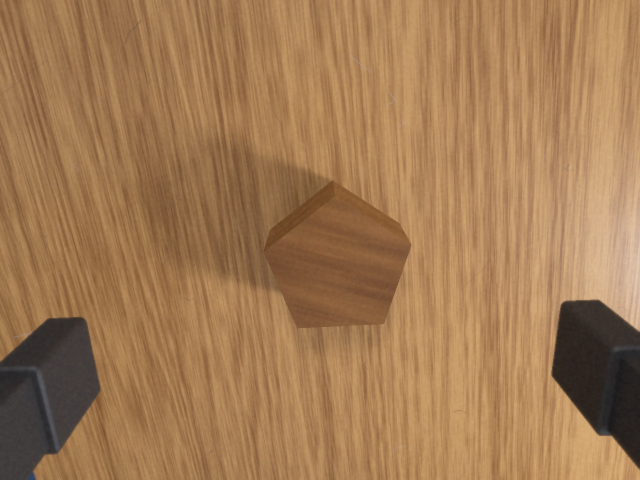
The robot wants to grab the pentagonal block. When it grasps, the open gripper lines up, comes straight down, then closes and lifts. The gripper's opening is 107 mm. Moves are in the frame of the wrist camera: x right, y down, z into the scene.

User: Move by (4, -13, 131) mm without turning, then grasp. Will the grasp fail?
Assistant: No.
